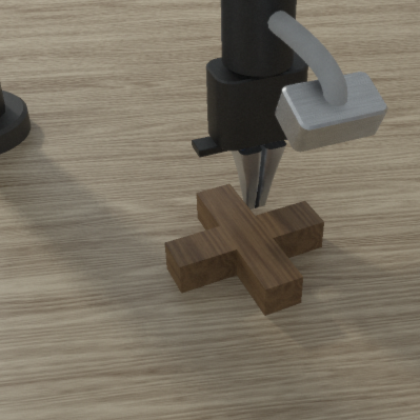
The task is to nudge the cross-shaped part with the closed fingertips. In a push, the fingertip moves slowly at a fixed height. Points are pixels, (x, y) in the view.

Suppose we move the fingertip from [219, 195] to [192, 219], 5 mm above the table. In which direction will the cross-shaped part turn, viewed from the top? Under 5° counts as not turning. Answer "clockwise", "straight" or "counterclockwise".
counterclockwise
